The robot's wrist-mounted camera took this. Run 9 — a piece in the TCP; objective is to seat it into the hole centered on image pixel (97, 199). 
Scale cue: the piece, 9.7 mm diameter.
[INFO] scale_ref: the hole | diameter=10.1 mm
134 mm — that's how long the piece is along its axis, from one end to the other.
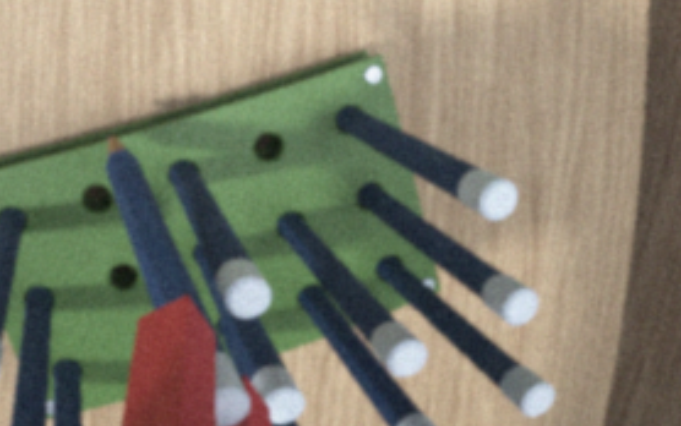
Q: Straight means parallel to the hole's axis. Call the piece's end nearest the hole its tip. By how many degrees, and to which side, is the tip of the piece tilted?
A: 6° to the left

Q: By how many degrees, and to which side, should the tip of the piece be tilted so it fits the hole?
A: 6° to the right

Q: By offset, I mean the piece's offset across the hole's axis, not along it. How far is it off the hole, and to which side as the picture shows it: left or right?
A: 4 mm to the right

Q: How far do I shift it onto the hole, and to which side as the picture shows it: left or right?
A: 4 mm to the left

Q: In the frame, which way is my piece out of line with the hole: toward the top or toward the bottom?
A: top

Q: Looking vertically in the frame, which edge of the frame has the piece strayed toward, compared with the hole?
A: The top edge

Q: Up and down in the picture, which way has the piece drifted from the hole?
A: Up

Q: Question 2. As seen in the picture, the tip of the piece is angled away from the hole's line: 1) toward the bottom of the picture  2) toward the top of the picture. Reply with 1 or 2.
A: 2

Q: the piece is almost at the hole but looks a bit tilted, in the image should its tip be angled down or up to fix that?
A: its tip should be angled down.
